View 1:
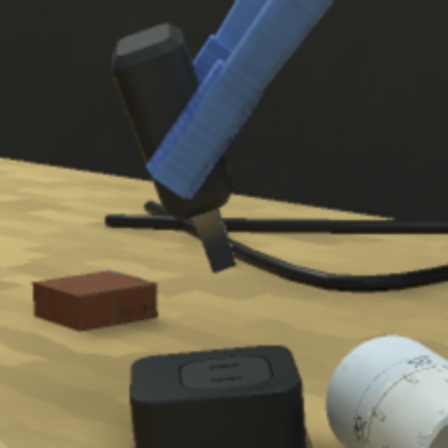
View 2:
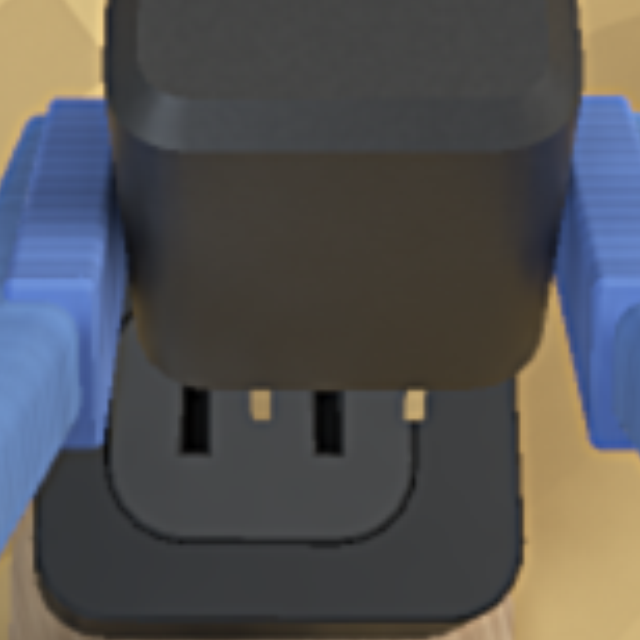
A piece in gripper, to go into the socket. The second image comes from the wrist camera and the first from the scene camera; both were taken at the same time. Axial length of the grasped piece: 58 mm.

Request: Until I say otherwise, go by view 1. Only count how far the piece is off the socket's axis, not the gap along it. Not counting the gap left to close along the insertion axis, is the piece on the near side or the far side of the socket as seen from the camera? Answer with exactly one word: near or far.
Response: far

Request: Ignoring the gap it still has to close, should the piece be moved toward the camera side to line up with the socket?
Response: Yes

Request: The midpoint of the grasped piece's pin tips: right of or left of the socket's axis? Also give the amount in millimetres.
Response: Right, 2.0 mm

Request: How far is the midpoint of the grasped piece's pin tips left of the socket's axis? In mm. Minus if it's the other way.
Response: -2.0

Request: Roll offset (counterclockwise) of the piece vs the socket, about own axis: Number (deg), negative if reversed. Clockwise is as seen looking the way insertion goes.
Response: -1

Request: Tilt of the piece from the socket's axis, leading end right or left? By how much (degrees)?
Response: Right, 14°

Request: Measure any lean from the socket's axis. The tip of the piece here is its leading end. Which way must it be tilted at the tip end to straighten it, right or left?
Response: left

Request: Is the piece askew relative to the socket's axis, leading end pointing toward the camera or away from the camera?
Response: Away
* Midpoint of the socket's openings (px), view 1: (225, 372)
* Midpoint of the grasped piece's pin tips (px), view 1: (223, 262)
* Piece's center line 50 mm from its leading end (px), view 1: (155, 72)
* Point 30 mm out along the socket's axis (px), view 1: (215, 257)
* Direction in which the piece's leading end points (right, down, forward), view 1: [0.31, 0.84, 0.44]
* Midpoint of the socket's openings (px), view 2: (261, 413)
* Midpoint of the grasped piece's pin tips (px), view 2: (337, 386)
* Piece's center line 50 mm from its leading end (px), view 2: (340, 77)
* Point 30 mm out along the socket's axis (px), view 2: (290, 355)
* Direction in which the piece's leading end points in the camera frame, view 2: [0.03, 0.63, 0.78]
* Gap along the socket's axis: 27.9 mm
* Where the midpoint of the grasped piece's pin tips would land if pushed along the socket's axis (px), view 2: (304, 437)
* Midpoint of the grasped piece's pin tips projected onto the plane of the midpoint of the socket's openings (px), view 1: (232, 367)

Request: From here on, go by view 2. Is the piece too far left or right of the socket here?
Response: right

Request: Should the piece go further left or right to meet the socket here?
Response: left
